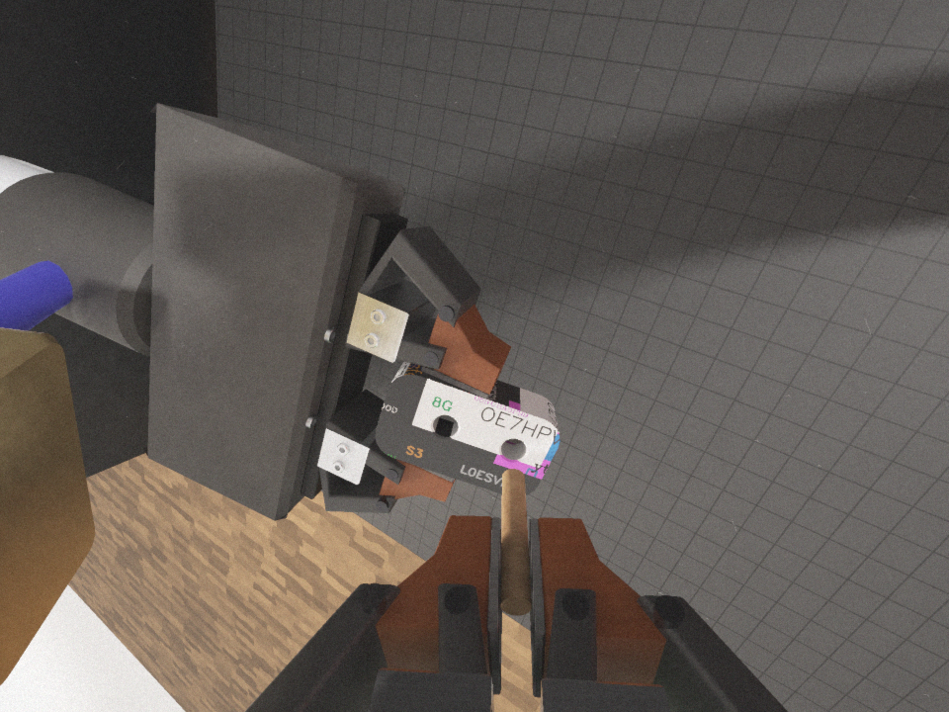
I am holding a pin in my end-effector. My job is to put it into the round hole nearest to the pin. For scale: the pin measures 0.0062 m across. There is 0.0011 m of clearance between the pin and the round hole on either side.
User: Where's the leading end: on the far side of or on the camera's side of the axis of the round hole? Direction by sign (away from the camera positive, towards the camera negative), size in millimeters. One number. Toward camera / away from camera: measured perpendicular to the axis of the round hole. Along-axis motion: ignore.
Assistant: -5.7

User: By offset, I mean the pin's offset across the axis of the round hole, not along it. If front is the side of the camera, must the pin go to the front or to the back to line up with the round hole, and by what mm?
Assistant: To the back, 5.7 mm.

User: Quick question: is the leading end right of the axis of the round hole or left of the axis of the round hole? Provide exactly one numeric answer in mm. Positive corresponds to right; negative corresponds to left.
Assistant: -0.1

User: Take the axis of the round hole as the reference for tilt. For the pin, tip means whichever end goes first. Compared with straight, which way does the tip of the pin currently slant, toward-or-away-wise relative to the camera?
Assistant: Toward the camera

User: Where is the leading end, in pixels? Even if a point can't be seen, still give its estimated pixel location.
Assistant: [513, 477]

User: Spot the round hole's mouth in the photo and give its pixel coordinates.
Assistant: [513, 450]

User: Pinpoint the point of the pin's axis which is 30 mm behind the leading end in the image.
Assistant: [515, 580]

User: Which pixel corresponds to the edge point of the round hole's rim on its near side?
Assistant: [513, 439]

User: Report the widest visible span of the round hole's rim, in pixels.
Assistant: 26 px

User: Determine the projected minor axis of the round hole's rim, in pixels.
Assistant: 21 px

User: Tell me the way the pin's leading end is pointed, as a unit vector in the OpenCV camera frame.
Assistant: [0.07, -0.47, 0.88]

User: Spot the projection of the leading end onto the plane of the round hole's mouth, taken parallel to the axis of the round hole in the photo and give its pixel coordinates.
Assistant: [513, 435]

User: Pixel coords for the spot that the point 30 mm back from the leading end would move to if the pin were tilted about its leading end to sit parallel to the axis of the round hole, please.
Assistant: [514, 571]

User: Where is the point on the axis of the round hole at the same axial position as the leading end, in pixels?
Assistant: [514, 493]
